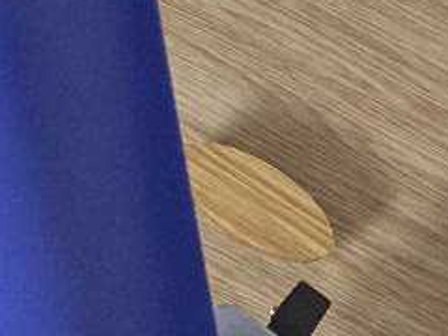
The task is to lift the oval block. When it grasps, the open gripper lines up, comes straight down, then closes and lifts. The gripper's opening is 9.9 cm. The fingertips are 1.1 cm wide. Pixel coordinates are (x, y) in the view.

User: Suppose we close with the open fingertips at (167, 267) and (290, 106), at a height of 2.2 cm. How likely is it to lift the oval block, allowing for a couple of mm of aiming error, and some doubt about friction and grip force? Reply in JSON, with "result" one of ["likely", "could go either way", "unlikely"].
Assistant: {"result": "likely"}
